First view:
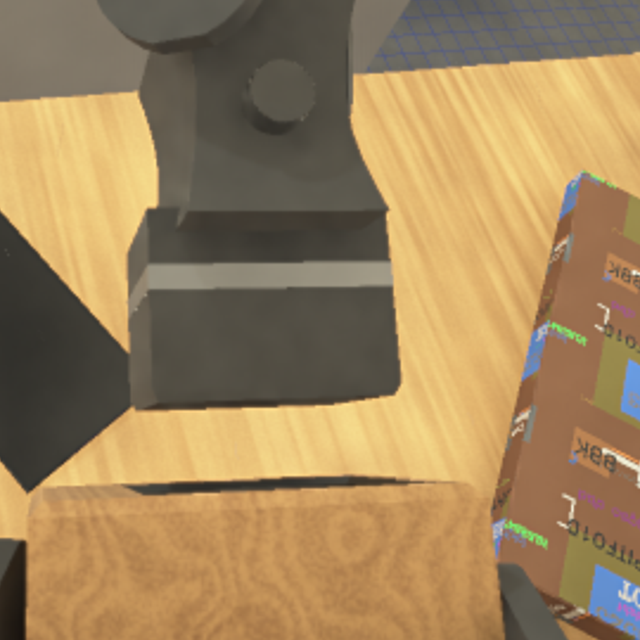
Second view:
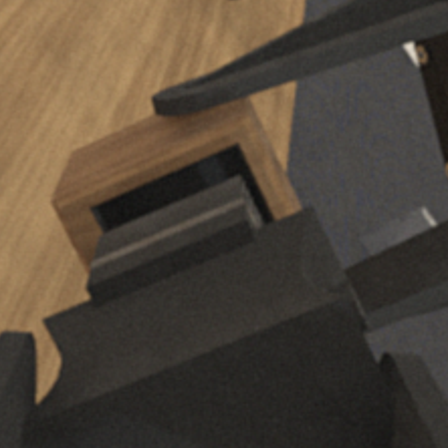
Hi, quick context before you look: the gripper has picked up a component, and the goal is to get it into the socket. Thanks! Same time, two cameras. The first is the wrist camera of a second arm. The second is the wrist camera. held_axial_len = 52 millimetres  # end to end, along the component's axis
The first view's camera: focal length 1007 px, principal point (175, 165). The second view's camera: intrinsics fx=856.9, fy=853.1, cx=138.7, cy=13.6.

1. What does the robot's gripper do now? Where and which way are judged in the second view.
It's lined up and straight, so guide it straight in.
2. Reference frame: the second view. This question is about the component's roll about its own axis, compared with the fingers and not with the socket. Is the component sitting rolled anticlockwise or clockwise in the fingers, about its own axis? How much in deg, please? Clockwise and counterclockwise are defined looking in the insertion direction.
27.0 degrees anticlockwise
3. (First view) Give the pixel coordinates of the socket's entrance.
(262, 484)
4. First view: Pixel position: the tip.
(254, 404)
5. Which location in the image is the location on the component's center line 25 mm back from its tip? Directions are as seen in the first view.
(243, 218)
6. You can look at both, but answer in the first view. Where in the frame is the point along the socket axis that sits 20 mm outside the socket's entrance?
(253, 328)
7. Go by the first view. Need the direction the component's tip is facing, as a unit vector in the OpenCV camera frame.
[0.04, 0.96, -0.27]
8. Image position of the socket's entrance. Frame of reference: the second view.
(198, 246)
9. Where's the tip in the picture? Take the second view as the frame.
(201, 269)
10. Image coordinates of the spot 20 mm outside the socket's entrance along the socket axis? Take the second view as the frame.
(198, 291)
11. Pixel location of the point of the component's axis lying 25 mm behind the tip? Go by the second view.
(203, 336)
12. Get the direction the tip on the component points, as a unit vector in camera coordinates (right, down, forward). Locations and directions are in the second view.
[0.06, -0.15, 0.99]
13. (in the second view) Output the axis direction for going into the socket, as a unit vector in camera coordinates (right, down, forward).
[0.06, -0.15, 0.99]
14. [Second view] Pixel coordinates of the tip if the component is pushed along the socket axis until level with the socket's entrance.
(201, 247)
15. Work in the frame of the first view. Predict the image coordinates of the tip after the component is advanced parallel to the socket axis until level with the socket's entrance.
(258, 484)
